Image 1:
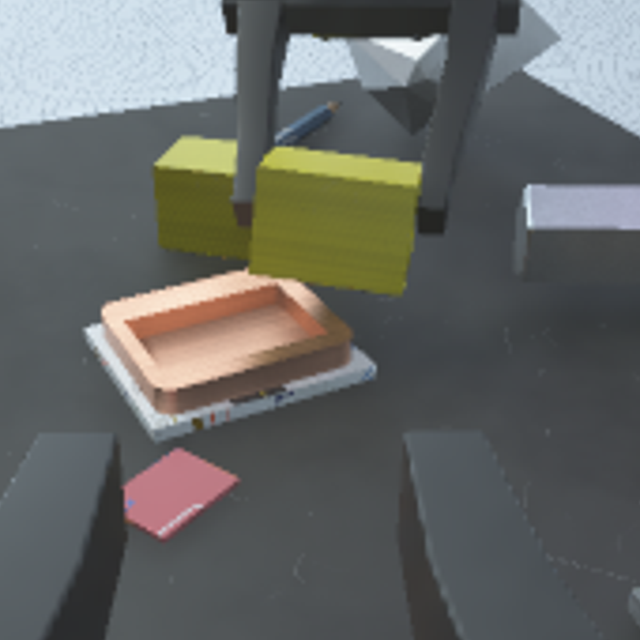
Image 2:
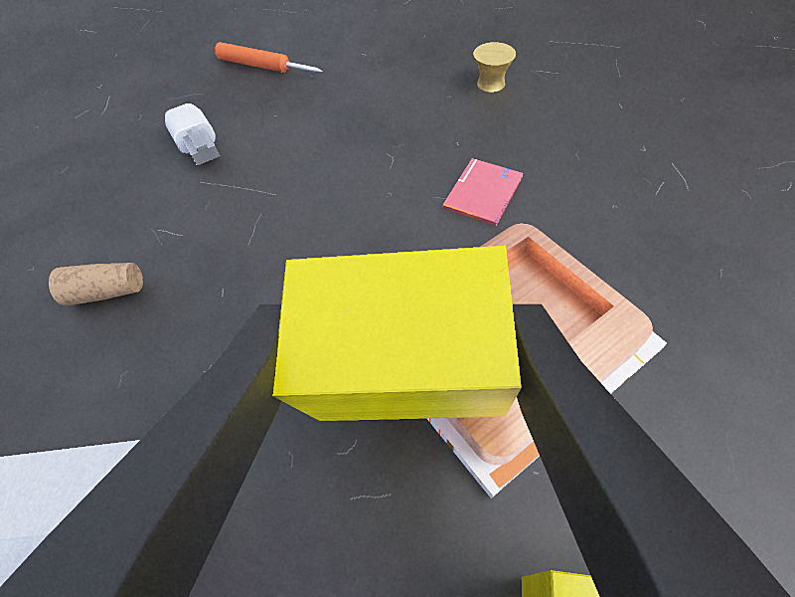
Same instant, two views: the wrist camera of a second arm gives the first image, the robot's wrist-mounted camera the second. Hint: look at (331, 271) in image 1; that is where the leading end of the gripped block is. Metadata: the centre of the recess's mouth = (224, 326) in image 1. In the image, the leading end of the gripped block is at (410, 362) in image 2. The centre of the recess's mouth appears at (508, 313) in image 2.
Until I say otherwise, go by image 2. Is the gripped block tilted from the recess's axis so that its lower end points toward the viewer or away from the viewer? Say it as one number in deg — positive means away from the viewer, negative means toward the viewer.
11

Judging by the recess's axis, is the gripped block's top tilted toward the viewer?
Yes

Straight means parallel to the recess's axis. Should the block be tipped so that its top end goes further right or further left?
right

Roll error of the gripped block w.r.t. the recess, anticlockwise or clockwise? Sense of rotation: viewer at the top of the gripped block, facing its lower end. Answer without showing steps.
Clockwise

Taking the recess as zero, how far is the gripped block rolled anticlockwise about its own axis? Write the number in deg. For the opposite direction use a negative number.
-37

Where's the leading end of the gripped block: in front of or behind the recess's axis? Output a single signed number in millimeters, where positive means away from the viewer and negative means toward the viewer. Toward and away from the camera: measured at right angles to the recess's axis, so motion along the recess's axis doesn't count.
-27.3

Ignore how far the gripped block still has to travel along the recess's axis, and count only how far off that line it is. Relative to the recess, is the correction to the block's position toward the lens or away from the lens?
Away from the lens
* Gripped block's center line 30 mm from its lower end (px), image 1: (341, 181)
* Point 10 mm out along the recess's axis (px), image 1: (223, 299)
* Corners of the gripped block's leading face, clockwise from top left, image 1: (267, 247), (409, 267), (401, 297), (248, 275)
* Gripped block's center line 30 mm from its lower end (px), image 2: (395, 325)
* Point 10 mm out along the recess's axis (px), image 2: (513, 296)
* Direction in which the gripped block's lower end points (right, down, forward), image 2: [0.12, 0.39, 0.91]
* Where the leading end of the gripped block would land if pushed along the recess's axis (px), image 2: (411, 378)
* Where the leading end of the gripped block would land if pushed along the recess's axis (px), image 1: (330, 301)
